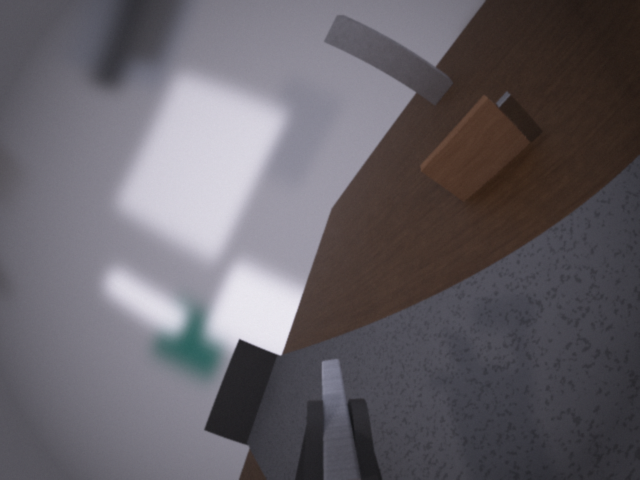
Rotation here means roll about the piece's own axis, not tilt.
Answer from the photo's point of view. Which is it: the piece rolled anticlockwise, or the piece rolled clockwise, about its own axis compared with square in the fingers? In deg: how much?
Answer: anticlockwise, 9 degrees
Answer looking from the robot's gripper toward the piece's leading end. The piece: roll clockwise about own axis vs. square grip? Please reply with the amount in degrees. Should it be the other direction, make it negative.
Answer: -9
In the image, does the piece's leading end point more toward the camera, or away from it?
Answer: away
